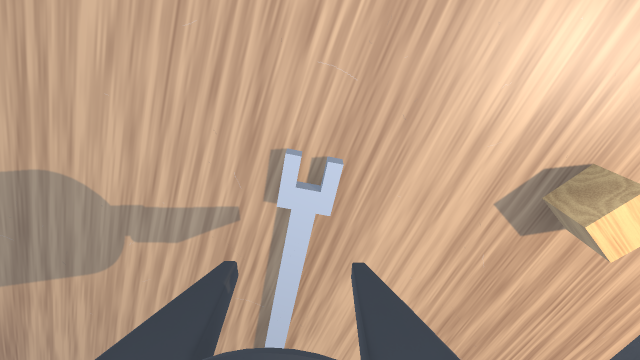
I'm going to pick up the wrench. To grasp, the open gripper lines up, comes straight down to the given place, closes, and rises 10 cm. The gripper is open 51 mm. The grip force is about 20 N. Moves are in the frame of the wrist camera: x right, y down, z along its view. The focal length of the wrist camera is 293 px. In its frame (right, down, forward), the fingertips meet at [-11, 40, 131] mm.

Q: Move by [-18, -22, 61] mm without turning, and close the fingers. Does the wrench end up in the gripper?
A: No.

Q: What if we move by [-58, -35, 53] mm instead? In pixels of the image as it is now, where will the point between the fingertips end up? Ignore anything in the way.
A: [209, 187]

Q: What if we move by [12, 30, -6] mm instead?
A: [321, 343]

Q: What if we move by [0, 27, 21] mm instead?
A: [298, 308]

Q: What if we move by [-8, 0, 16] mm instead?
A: [281, 259]
